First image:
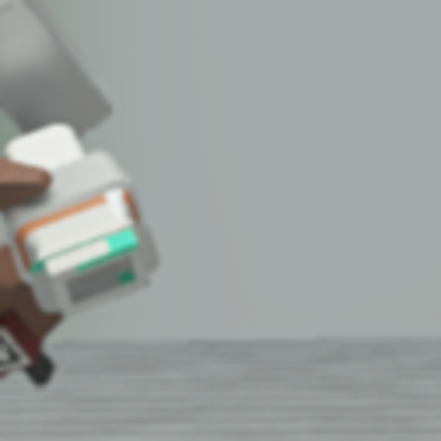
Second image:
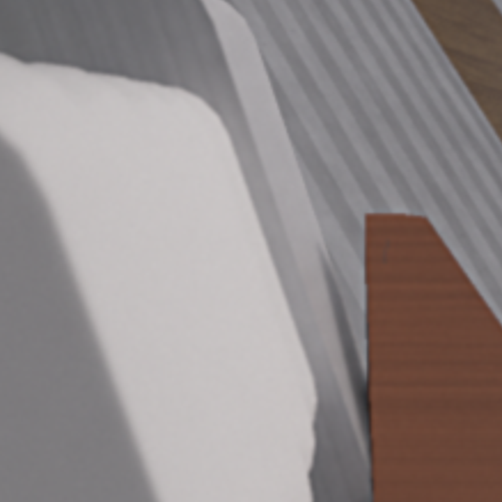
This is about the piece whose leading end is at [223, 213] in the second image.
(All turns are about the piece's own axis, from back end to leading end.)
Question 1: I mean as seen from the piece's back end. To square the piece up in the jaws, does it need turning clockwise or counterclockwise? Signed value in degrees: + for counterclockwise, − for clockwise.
-17.8
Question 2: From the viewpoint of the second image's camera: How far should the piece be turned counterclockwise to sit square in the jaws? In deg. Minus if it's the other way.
-17.8
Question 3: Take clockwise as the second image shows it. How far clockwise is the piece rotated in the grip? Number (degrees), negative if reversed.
-17.8
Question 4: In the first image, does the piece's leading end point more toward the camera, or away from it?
Toward
